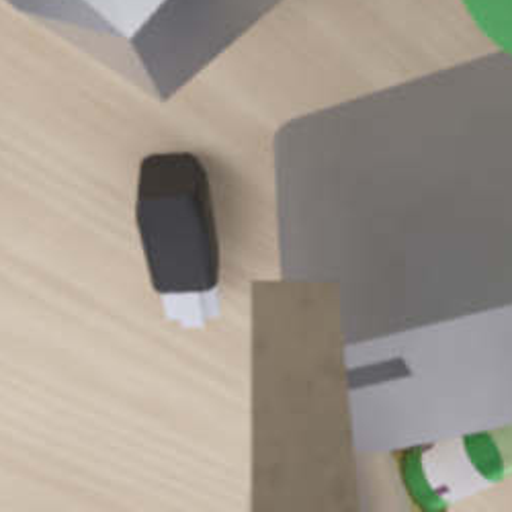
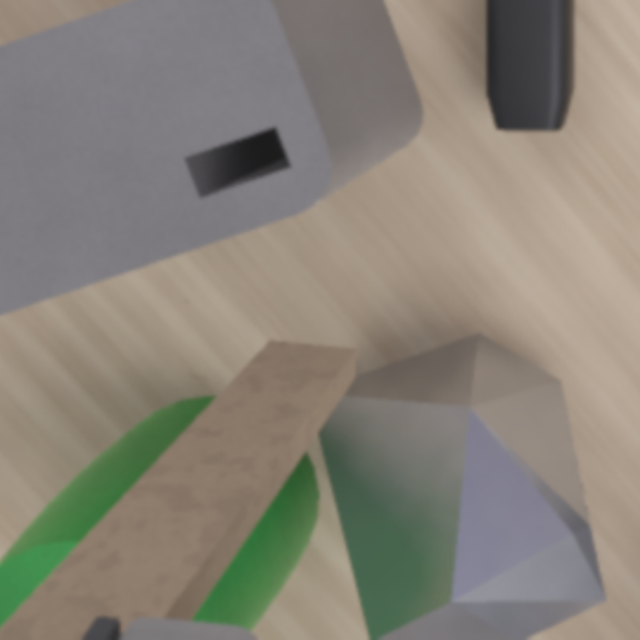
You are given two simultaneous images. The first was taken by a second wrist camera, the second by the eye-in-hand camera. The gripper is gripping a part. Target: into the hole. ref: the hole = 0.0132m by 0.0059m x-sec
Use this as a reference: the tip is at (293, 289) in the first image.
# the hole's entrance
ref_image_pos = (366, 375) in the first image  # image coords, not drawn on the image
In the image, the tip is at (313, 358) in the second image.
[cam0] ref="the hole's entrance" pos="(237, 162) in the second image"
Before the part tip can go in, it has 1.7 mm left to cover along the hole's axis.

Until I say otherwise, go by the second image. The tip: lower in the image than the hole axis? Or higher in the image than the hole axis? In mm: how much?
Lower, 26.4 mm
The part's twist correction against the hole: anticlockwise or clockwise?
The twist correction is anticlockwise.
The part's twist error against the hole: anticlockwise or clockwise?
The twist error is clockwise.
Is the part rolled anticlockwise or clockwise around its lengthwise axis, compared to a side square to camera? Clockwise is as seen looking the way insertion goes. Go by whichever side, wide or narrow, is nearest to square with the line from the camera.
Anticlockwise
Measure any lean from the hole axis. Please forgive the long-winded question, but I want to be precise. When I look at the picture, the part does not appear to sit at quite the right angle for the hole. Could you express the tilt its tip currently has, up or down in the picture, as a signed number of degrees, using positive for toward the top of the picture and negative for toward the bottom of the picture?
+3°
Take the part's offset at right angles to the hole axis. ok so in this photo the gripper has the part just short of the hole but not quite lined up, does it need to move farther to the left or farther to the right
farther to the left
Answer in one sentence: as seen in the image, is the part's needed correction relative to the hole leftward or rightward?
Its needed correction is leftward.
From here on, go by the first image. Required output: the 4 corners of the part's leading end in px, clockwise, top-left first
(251, 278), (337, 280), (335, 299), (250, 298)
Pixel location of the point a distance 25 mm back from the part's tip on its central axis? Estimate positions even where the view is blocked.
(302, 474)
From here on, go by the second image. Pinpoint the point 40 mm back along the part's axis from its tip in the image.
(172, 533)
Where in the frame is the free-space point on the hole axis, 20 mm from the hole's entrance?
(163, 195)
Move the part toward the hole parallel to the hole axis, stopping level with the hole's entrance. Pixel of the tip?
(317, 353)
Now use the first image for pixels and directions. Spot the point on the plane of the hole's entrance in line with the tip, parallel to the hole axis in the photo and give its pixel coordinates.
(292, 278)
